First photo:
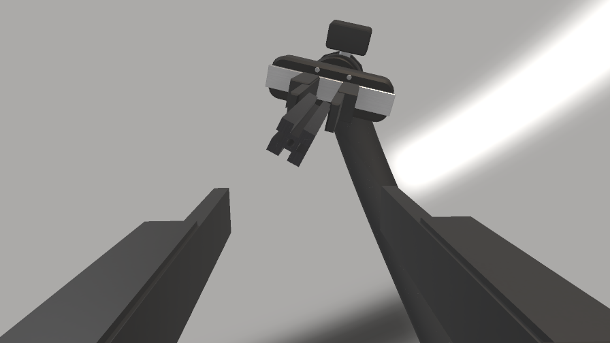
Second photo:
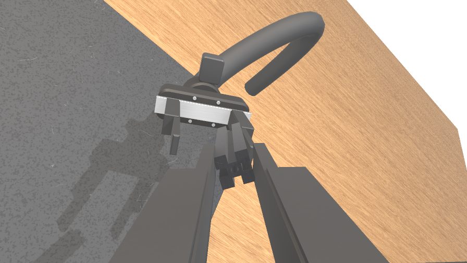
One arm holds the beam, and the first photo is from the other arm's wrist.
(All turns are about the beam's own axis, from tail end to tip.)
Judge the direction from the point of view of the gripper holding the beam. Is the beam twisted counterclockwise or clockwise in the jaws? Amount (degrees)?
counterclockwise, 15°
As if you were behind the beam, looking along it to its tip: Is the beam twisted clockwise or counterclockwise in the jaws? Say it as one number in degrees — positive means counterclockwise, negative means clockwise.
15
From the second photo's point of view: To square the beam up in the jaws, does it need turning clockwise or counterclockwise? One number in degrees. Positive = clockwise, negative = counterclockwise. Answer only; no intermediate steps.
15
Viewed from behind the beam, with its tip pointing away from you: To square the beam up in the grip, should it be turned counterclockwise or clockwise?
clockwise
